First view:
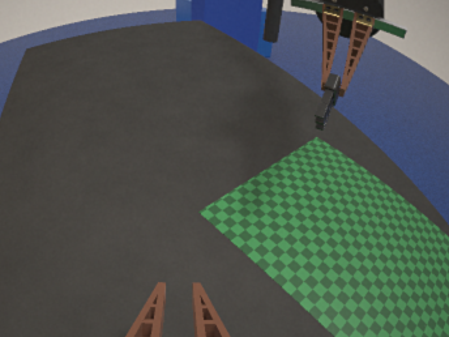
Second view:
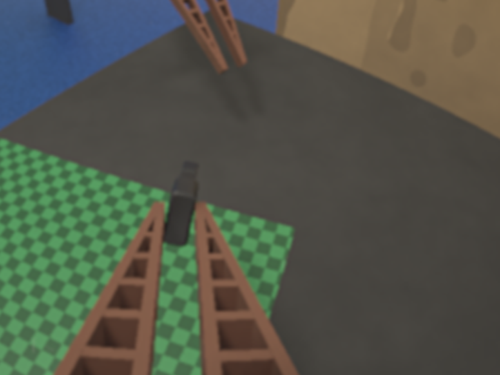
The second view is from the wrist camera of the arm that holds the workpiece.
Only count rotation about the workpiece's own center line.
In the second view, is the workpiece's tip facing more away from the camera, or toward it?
Away

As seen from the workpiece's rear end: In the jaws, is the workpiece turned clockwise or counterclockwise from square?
Clockwise

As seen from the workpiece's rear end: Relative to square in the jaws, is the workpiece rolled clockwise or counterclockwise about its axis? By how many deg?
Clockwise, 9°
